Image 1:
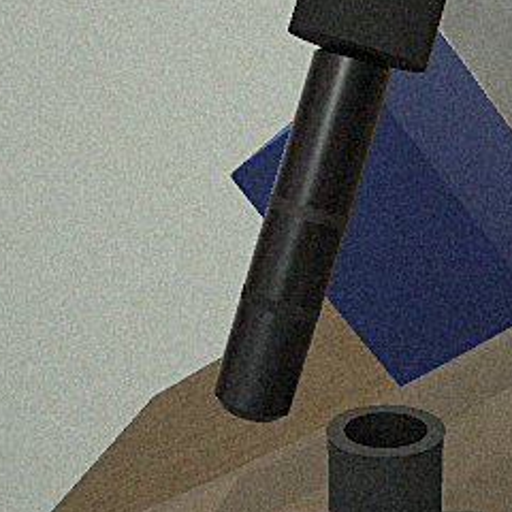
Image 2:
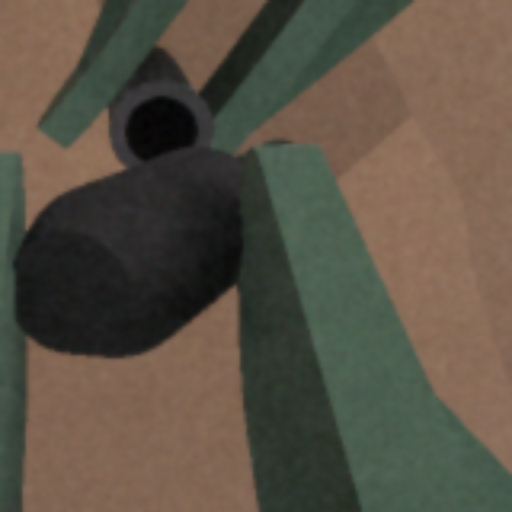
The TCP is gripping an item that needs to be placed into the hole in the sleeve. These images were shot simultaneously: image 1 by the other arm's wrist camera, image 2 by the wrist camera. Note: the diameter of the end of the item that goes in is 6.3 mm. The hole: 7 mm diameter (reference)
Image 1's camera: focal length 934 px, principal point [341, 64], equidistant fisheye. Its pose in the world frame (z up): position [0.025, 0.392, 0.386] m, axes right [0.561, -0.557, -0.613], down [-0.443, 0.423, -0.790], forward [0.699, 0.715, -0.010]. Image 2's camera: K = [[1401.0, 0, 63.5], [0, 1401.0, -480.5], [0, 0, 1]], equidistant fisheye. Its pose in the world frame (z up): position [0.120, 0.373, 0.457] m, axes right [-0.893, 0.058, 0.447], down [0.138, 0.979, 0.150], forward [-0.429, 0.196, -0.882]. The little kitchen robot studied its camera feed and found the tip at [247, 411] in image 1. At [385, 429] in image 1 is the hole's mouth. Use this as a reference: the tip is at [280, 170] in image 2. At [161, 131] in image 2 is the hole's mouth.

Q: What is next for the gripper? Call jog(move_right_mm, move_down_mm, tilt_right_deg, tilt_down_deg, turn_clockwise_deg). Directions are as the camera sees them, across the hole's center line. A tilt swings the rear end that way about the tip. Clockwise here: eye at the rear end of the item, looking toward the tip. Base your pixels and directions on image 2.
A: jog(-11.1, -3.7, 19, 3, 0)
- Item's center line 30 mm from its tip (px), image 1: [356, 51]
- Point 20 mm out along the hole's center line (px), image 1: [385, 201]
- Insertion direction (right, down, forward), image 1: [0.01, 1.00, 0.07]
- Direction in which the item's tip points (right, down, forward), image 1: [-0.29, 0.95, -0.09]
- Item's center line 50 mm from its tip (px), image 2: [113, 268]
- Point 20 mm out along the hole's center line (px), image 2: [174, 165]
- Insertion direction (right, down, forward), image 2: [0.02, 0.28, 0.96]
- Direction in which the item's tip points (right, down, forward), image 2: [0.35, 0.31, 0.88]
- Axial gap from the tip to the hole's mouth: 3.5 mm
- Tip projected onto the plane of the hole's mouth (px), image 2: [275, 164]
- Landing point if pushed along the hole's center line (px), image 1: [249, 449]
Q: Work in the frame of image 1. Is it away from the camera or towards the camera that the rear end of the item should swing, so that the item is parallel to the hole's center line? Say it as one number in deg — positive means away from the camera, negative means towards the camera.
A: -8.8
